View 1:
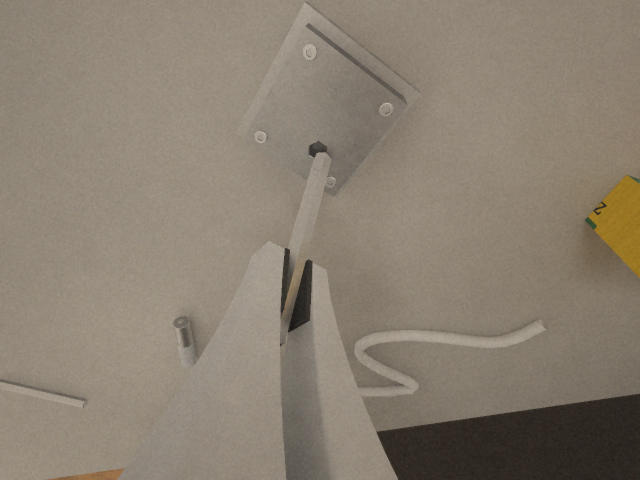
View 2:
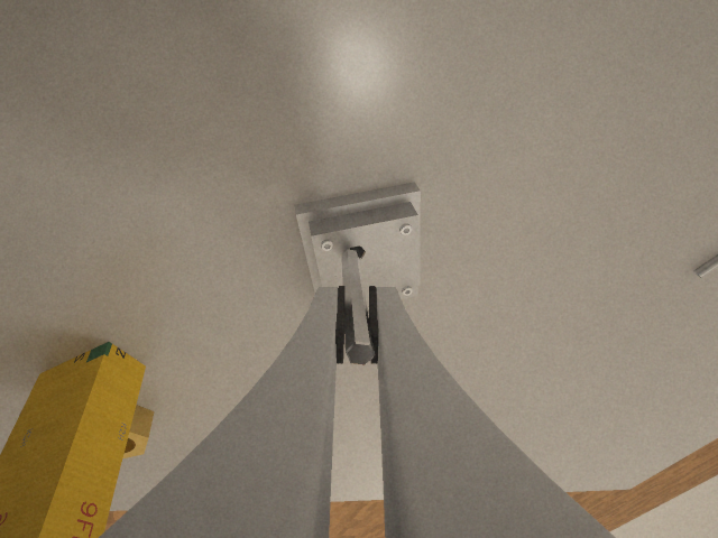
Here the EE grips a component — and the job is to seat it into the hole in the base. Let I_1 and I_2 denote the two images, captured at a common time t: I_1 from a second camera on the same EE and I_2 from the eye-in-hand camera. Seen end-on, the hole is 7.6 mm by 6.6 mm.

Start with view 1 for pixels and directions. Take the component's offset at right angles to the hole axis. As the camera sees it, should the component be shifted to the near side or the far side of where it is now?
the near side

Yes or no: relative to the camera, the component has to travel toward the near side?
Yes

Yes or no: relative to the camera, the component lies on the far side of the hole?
Yes

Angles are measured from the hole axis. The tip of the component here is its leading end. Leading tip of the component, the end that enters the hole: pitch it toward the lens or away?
Away

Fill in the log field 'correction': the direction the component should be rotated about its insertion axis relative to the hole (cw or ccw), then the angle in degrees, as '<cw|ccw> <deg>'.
ccw 19

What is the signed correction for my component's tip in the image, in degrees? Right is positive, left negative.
-3°

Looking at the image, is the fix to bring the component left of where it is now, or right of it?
The fix is to bring it left.

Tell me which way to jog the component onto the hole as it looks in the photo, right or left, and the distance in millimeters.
Left, 2.5 millimeters
